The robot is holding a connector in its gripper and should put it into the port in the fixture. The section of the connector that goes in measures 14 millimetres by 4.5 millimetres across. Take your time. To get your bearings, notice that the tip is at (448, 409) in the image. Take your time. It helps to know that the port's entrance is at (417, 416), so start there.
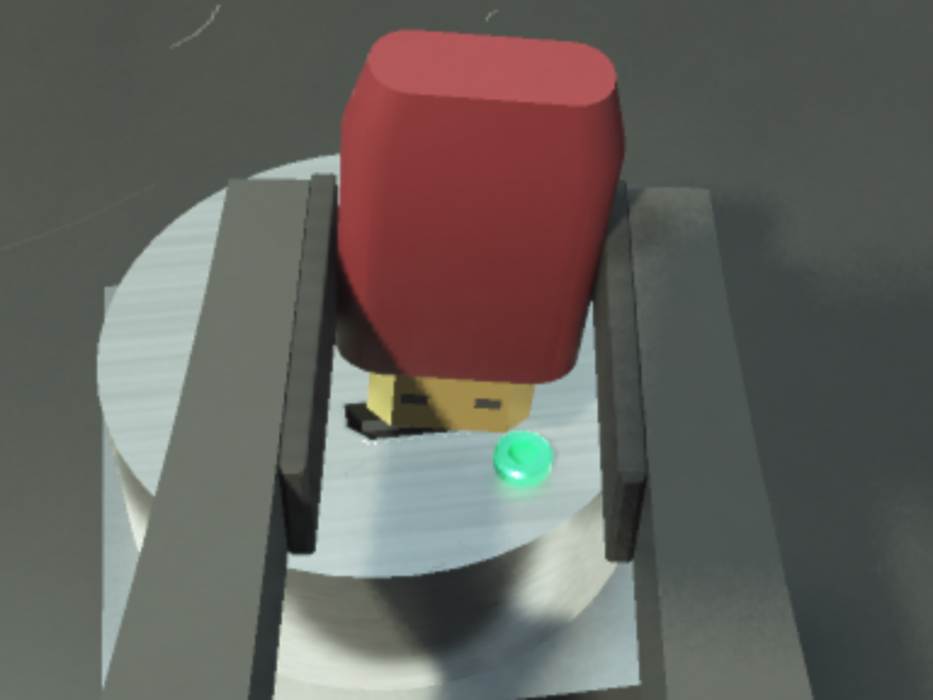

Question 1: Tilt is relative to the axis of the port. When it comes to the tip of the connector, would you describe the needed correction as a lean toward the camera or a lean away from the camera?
Toward
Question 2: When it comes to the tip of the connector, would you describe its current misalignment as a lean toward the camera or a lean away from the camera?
Away
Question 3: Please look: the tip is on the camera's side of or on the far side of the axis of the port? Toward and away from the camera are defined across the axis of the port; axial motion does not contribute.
Camera's side
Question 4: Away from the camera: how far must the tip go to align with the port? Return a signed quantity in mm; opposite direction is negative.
12
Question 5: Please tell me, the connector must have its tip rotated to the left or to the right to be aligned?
To the right.
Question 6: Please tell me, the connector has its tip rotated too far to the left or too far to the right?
Too far to the left.
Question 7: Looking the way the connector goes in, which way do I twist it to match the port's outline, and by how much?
Counterclockwise, 9°
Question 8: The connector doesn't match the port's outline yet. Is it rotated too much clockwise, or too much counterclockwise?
It's rotated too much clockwise.
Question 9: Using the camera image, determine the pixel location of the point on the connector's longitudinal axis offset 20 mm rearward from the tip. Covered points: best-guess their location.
(468, 256)
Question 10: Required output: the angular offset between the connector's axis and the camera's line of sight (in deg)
36
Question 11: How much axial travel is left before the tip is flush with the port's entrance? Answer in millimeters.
16 mm
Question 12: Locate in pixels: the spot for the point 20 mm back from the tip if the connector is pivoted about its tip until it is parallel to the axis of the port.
(450, 247)
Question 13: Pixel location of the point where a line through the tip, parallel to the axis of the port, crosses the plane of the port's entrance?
(446, 518)
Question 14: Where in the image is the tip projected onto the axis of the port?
(416, 305)
